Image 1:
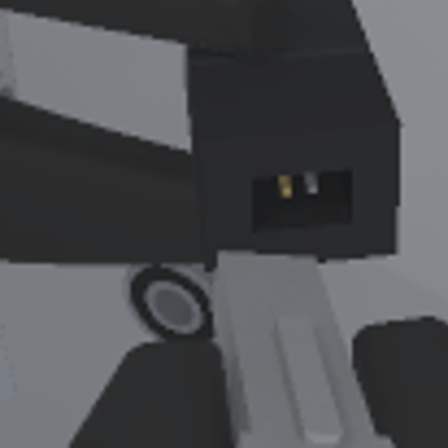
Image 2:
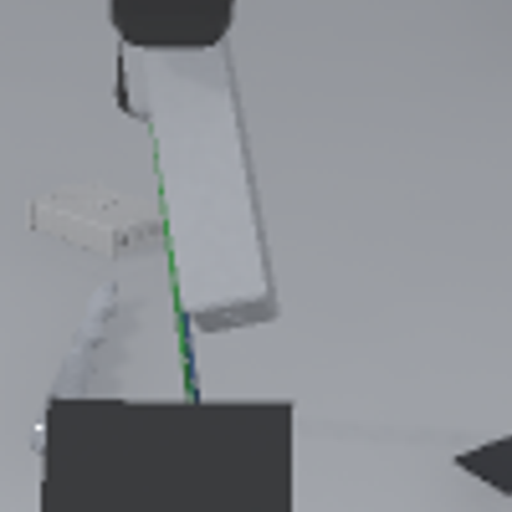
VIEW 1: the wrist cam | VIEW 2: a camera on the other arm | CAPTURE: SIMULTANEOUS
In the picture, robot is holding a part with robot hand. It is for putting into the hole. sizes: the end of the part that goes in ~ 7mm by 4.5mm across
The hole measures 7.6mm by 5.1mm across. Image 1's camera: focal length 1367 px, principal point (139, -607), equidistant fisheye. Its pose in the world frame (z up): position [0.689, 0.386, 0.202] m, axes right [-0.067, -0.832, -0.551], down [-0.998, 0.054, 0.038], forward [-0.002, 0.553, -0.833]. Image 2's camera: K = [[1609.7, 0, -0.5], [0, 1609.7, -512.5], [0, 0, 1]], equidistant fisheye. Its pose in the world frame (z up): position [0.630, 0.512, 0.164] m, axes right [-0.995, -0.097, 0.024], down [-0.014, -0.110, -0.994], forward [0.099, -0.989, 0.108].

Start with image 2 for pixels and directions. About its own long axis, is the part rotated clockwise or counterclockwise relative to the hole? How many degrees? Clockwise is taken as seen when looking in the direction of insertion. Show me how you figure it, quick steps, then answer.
Across its leading end, its midline runs from (192, 325) to (274, 308)
Matched to the hole, that would run from (192, 323) to (274, 310)
So it's rolled about 10° clockwise
Answer: 10° clockwise
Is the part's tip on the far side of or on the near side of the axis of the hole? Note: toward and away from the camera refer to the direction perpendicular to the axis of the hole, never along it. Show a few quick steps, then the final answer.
Image 2: leading end at (233, 317), hole at (169, 421)
Image 1: leading end at (262, 279), hole at (302, 201)
Let g be the gap along the axis, d the offset away from image 2's camera, and s the offset to the right in image 2
s ≈ 3.3 mm
In image 2 it looks 5.9 mm out along the axis: 0.99 g - 0.14 d = 5.9
In image 1 it looks -4.1 mm across the axis (right is positive): 0.98 d - 0.2 s = -4.1
Solving: g = 5.5 mm, d = -3.5 mm
Answer: Near side
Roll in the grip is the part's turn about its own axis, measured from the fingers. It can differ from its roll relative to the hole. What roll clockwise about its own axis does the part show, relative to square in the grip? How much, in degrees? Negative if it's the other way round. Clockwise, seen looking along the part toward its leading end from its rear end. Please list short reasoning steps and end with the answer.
Across its leading end, its midline runs from (192, 325) to (274, 308)
Square in the fingers, that would run from (192, 323) to (274, 310)
So it's rolled about 10° clockwise
Answer: +10
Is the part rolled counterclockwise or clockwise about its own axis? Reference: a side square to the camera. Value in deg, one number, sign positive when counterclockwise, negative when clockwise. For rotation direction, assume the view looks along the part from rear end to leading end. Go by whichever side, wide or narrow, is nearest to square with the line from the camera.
-6
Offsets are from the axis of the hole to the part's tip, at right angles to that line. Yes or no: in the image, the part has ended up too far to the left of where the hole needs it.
No
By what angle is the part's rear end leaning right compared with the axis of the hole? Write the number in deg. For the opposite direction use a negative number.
-10
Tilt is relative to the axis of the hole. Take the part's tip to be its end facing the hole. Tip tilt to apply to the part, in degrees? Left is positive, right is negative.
+10°
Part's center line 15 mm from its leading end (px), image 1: (286, 378)
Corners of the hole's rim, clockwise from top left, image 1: (251, 178), (352, 169), (351, 222), (252, 231)
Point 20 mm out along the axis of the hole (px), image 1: (341, 365)
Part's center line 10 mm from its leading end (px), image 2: (204, 149)
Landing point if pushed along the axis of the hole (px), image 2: (230, 413)
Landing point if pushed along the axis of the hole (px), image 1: (255, 238)
